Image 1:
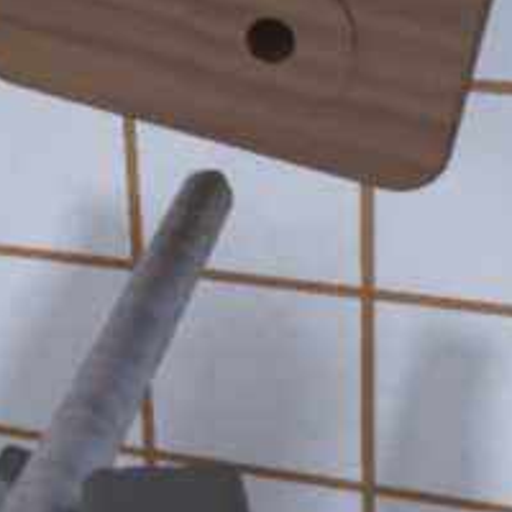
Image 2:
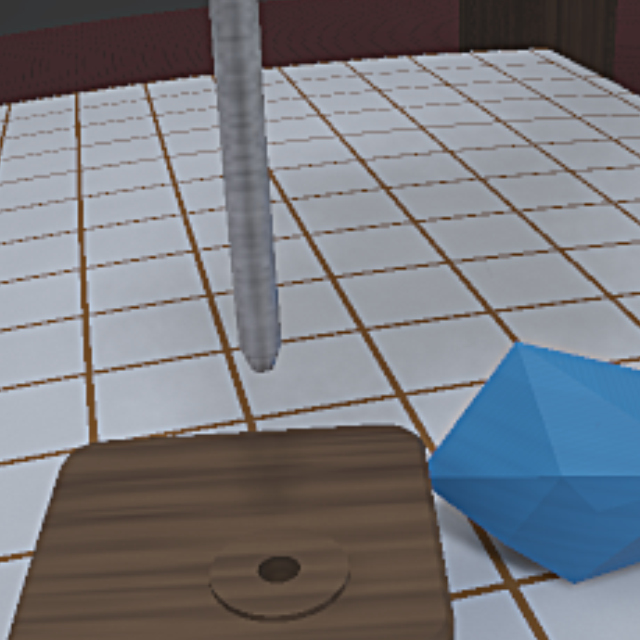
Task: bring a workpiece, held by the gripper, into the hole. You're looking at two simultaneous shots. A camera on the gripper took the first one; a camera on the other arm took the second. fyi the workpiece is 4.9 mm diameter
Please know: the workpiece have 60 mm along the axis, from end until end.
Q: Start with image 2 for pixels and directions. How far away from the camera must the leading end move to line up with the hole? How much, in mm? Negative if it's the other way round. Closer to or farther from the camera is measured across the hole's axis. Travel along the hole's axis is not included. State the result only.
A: 0
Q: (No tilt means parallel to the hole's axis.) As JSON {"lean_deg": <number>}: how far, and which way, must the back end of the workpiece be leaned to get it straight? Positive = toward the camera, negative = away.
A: {"lean_deg": 5}
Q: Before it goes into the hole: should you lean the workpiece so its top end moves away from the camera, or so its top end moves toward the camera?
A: toward
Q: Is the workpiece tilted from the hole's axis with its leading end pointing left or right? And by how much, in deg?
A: 0°
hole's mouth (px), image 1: [270, 40]
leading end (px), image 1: [214, 181]
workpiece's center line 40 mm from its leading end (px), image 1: [78, 449]
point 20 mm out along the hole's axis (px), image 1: [231, 126]
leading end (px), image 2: [262, 367]
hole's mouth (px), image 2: [279, 569]
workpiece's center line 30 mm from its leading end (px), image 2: [240, 105]
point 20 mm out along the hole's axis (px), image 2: [265, 437]
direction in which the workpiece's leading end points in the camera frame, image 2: [0.02, 0.86, 0.51]
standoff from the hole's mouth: 30 mm
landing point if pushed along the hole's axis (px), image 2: [283, 570]
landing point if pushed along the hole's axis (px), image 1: [274, 44]
